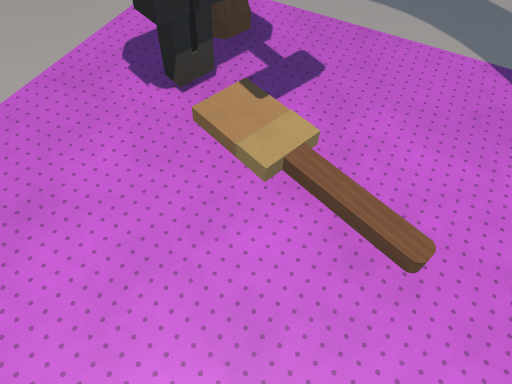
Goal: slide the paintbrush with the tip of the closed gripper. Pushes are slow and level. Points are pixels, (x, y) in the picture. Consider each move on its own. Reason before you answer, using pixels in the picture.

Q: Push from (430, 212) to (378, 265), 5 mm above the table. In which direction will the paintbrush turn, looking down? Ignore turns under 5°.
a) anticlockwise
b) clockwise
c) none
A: Center of mass: (288, 152)
Looking along the push, its line passes 85 mm left of the center of mass.
Pushing on the left turns it clockwise.
Answer: b

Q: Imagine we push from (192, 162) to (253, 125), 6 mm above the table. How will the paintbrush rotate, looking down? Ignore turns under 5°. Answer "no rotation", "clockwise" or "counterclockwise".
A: Center of mass: (288, 152)
Looking along the push, its line passes 33 mm left of the center of mass.
Pushing on the left turns it clockwise.
Answer: clockwise

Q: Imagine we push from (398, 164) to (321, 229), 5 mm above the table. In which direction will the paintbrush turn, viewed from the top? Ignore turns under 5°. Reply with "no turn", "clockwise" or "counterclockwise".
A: Center of mass: (288, 152)
Looking along the push, its line passes 51 mm left of the center of mass.
Pushing on the left turns it clockwise.
Answer: clockwise
